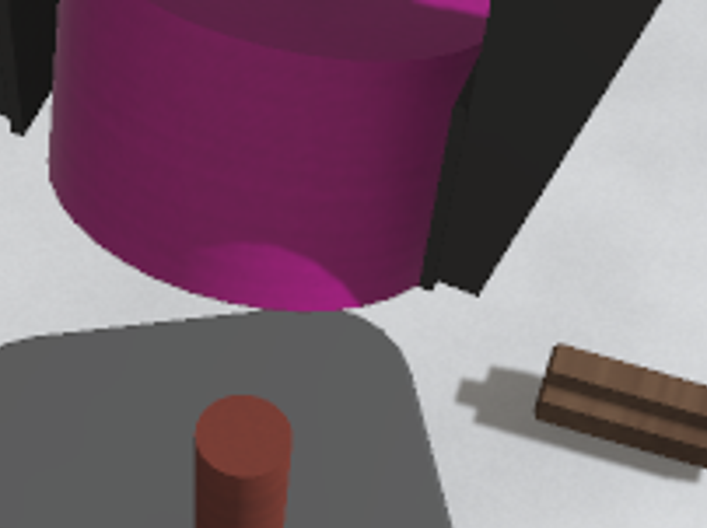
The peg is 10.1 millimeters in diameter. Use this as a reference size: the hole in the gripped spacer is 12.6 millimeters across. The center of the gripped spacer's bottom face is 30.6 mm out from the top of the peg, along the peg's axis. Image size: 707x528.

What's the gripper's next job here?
Tilt the gripped spacer's top 6° left and 19° closer to the camera, pivoting on its bottom. Move the gripped spacer 4.0 mm closer to the camera. Then slide it straight on.
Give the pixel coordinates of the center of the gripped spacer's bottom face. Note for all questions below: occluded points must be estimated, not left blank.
(253, 193)
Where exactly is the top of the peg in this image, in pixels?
(243, 435)
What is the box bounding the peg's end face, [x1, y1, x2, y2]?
[195, 394, 292, 477]
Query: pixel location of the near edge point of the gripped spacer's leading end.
(255, 310)
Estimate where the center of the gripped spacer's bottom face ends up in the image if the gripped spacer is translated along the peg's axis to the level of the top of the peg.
(242, 403)
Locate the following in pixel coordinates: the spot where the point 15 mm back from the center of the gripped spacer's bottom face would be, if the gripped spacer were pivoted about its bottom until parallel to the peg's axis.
(260, 59)
